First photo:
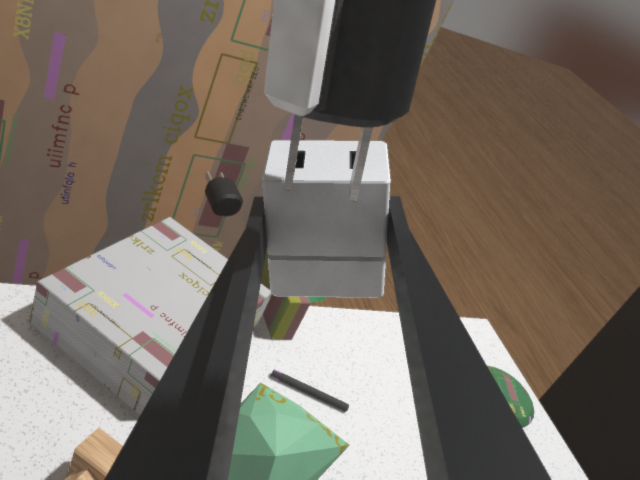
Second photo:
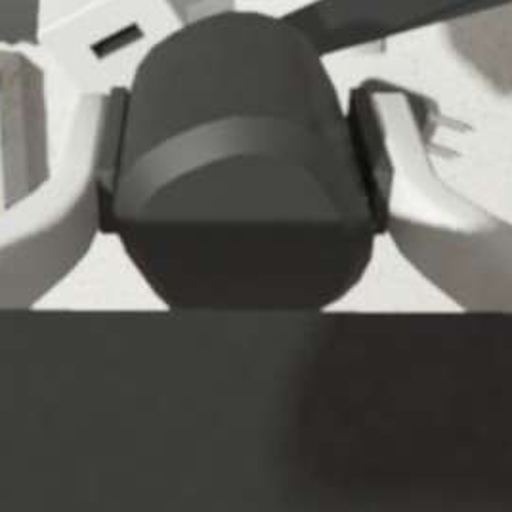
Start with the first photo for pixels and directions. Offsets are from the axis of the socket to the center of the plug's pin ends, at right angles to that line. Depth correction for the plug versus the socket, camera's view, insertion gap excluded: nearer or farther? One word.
farther

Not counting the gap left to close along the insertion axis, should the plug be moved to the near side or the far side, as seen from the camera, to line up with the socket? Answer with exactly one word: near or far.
far

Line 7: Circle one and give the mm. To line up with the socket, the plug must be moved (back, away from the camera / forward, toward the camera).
Back, away from the camera, 14 mm

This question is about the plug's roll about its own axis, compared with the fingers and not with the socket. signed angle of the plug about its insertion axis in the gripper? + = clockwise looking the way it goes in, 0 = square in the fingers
-28°

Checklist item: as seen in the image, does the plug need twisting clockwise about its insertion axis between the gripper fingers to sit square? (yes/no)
Yes

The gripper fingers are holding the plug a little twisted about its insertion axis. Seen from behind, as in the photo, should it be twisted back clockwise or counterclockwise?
Clockwise

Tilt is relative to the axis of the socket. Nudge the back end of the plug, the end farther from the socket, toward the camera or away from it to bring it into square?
Toward the camera

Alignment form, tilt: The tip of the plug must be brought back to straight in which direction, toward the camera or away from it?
The tip must be brought back 2° away from the camera.

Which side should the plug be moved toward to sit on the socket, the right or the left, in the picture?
right

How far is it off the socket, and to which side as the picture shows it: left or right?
1 mm to the left

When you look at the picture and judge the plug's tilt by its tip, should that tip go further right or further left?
The tip should go further right.
